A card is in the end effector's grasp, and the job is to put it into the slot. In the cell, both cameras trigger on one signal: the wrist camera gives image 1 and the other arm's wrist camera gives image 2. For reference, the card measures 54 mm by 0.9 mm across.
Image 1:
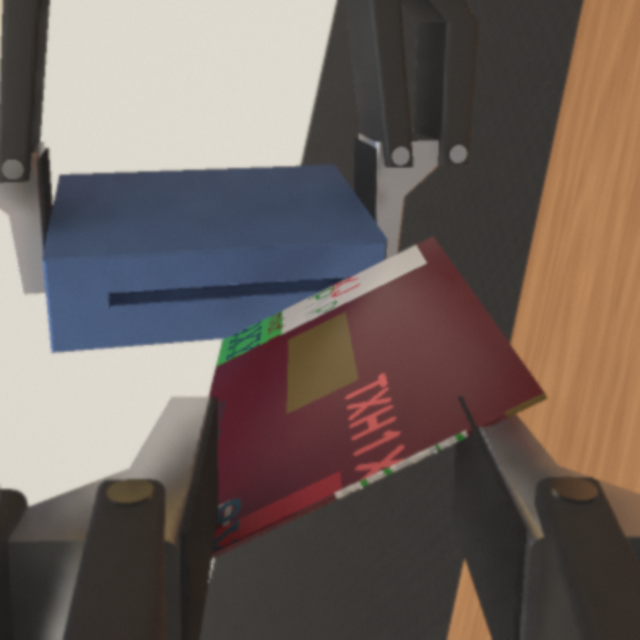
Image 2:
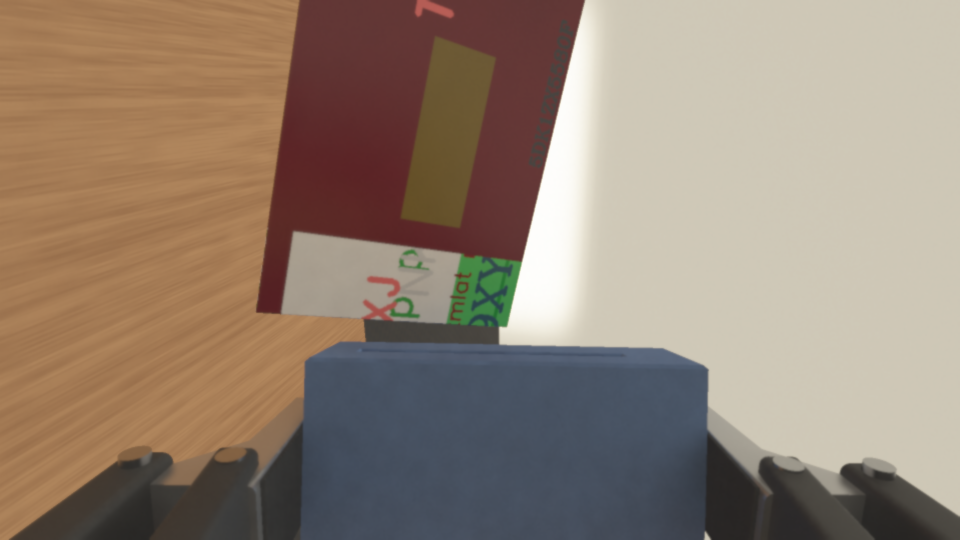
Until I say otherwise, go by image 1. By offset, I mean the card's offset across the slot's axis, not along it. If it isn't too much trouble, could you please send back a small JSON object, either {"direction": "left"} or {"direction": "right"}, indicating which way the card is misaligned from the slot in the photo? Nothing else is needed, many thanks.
{"direction": "right"}
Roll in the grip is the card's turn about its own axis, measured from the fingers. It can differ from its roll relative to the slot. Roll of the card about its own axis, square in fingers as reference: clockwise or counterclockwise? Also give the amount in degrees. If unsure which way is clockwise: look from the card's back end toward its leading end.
Counterclockwise, 27°
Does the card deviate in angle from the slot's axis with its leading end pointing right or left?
Right
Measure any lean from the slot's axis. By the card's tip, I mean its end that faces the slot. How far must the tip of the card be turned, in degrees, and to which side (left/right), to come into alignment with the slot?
7 degrees, left
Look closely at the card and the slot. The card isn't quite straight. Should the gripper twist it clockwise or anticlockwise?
clockwise
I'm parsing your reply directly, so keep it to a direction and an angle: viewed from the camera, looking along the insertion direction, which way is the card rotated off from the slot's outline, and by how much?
counterclockwise 27°
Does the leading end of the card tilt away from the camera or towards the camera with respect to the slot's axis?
Away
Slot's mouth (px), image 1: (235, 291)
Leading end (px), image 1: (327, 290)
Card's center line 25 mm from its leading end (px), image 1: (332, 326)
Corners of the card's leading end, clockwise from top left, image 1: (227, 337), (427, 239), (429, 242), (229, 340)
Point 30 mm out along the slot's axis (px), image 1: (254, 361)
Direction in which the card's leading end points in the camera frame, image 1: [-0.04, -0.19, 0.98]
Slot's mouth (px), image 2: (492, 352)
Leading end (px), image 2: (396, 320)
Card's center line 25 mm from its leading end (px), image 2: (419, 202)
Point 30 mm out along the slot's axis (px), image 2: (495, 212)
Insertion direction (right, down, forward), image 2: [-0.02, 1.00, 0.00]
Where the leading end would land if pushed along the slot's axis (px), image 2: (395, 352)
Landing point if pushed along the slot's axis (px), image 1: (321, 277)
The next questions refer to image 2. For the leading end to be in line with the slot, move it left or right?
Right
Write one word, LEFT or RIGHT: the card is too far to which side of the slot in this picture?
LEFT
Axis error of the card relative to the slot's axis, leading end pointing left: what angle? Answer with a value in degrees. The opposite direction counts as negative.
10
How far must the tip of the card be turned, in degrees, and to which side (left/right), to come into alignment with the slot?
10 degrees, right
